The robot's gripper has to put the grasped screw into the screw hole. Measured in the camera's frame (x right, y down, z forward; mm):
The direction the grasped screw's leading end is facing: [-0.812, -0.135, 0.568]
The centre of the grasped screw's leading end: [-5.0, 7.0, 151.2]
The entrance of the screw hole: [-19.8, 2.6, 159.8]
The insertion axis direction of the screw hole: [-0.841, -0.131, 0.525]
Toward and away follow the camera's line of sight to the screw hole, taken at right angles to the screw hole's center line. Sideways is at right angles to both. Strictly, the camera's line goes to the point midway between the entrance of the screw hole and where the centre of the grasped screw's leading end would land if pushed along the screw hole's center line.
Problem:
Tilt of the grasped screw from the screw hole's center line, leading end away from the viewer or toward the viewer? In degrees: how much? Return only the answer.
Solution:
Away, 3°
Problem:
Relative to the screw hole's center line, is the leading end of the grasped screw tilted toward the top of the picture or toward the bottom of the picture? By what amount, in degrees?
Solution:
Up, 1°
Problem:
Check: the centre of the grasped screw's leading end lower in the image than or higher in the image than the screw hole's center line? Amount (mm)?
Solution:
Lower, 2.0 mm
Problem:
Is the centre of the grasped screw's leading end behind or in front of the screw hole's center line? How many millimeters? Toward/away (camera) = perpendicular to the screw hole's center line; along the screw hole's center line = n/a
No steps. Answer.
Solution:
Behind, 0.9 mm
